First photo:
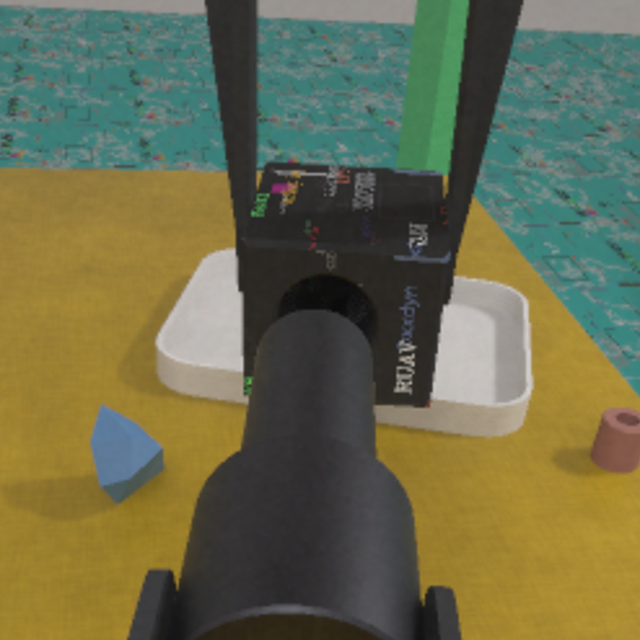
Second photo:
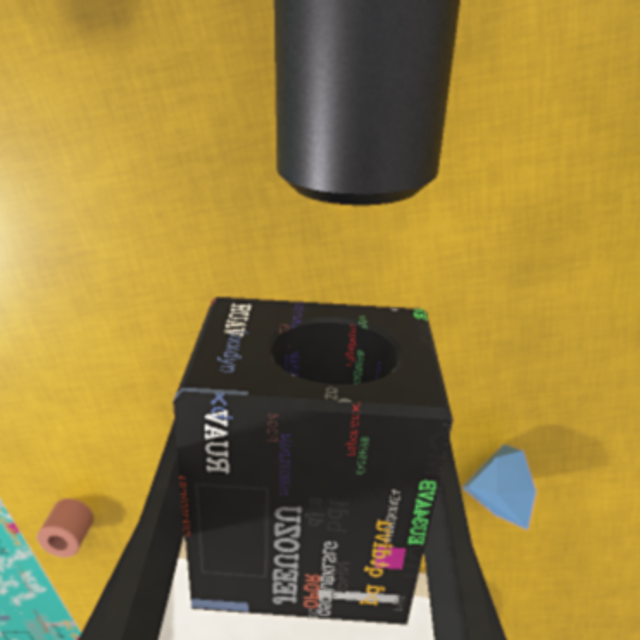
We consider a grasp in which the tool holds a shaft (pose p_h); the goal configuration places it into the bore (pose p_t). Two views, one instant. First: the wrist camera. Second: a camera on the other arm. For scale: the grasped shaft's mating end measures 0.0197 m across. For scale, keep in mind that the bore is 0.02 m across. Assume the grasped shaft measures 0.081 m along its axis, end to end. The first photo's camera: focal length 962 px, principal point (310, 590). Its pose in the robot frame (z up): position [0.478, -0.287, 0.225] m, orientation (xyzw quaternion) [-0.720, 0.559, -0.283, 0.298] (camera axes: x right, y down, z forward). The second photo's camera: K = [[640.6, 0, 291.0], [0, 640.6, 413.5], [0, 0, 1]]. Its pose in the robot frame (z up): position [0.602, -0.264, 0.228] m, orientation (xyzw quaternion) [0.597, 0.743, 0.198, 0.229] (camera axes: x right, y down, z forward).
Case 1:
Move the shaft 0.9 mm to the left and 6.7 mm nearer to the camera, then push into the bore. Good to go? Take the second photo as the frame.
No. That move goes the wrong way. Tilt the shaft's tail end 2° to the right, pivoting on its tip. Shift the shaft 0.9 mm to the left and 6.7 mm further from the camera. Then slide it straight in.
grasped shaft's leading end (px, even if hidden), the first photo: (314, 359)
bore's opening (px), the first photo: (325, 325)
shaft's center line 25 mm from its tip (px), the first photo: (309, 435)
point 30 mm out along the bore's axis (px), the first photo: (315, 403)
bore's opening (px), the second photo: (334, 348)
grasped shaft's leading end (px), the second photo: (355, 185)
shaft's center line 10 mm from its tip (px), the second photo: (360, 96)
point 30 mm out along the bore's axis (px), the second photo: (351, 146)
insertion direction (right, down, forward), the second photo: [-0.03, 0.82, 0.58]
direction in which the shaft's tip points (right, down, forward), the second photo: [0.00, 0.81, 0.59]
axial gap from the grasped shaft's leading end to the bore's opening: 27.0 mm
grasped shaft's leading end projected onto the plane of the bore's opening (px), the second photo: (339, 370)
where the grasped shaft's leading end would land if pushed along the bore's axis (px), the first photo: (323, 292)
